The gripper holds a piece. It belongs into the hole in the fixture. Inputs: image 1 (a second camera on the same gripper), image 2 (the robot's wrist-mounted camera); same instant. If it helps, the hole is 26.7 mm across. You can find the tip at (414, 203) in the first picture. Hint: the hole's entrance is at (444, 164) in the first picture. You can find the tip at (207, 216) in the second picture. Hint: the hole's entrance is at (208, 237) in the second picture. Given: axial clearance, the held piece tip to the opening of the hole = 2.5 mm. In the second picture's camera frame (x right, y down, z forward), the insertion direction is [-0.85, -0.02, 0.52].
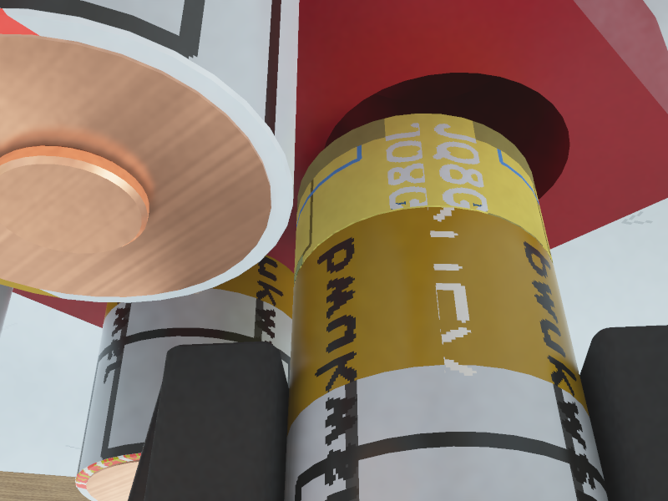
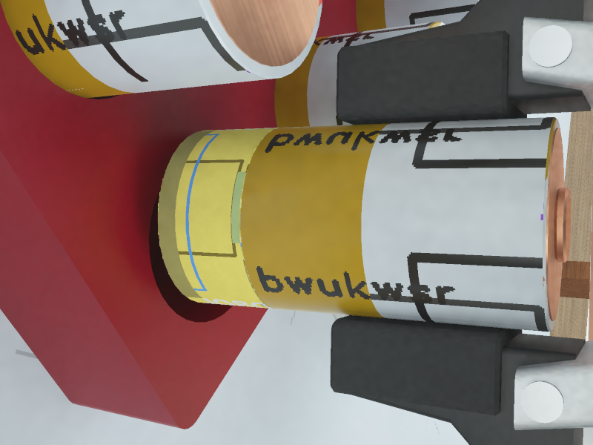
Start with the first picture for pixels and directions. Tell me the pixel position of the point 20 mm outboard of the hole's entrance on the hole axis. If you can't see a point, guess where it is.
(461, 325)
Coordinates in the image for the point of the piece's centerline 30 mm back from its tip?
(437, 452)
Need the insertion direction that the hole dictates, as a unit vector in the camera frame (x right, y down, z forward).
[-0.01, -0.83, 0.56]
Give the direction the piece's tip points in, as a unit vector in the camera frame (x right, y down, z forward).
[0.00, -0.76, 0.65]
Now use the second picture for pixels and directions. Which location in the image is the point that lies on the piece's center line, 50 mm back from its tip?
(557, 224)
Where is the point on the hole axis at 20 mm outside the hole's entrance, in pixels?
(318, 242)
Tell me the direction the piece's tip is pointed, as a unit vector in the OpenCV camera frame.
[-0.91, -0.02, 0.42]
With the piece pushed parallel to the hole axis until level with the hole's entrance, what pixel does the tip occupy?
(194, 216)
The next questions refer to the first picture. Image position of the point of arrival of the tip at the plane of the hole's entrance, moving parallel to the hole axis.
(413, 185)
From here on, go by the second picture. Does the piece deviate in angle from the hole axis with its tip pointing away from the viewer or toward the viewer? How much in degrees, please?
toward, 7°
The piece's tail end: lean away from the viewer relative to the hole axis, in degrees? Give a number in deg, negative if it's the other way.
7
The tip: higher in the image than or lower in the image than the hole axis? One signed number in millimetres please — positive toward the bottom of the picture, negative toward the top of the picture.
-3.3
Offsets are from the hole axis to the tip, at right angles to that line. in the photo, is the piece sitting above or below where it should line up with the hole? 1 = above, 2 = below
1
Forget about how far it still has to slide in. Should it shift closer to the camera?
No
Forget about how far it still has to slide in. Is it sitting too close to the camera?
Yes
